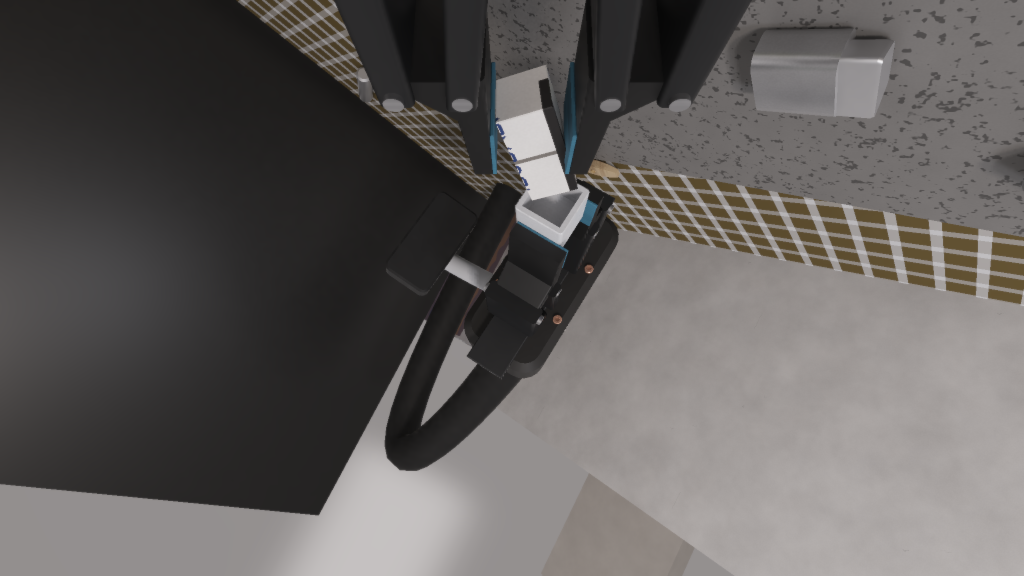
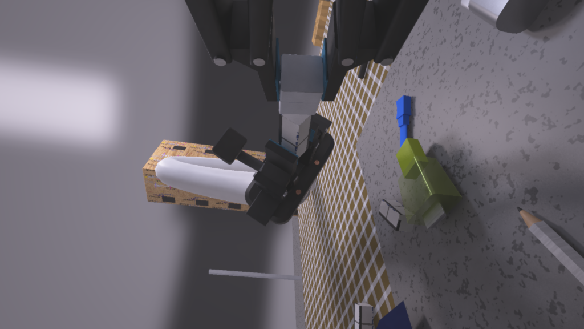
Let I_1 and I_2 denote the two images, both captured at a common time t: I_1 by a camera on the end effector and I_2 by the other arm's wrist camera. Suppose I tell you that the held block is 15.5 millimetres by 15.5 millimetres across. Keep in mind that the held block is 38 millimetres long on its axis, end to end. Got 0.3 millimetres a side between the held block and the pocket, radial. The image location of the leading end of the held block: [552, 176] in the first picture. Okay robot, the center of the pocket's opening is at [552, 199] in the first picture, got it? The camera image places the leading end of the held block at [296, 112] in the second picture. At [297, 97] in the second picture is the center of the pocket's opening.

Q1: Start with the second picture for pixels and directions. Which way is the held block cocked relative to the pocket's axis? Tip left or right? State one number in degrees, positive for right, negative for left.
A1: -4

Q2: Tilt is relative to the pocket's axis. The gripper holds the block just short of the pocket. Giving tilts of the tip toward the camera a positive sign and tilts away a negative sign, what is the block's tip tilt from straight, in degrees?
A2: -18°

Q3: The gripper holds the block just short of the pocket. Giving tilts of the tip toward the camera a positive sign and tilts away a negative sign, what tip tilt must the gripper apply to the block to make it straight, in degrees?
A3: +18°

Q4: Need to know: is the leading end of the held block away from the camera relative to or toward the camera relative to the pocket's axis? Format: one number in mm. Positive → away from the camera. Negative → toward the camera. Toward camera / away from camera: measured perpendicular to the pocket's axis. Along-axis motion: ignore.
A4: -1.2

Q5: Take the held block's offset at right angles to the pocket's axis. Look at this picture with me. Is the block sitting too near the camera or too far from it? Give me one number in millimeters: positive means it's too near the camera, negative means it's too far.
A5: +1.2 mm

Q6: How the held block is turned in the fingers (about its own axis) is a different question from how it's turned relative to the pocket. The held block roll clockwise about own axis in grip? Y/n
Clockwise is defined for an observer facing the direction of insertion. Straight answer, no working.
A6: No

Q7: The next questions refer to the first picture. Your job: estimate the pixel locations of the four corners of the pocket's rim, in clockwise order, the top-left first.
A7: [545, 171], [582, 192], [559, 227], [522, 205]

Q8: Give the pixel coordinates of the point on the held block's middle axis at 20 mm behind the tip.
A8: [537, 136]

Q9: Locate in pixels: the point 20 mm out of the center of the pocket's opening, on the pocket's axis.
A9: [554, 174]

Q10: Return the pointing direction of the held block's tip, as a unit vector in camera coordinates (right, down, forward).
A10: [0.29, 0.38, 0.88]

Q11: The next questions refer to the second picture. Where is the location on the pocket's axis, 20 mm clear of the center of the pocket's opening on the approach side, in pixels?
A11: [294, 113]

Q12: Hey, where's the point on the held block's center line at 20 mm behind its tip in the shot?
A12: [294, 133]

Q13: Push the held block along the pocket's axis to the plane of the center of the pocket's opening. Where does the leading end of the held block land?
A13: [299, 100]

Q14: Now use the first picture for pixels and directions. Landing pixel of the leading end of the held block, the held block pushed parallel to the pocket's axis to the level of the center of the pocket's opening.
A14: [550, 194]

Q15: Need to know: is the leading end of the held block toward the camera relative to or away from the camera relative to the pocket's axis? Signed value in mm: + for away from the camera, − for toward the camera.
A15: 1.6

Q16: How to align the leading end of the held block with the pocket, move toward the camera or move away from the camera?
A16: Toward
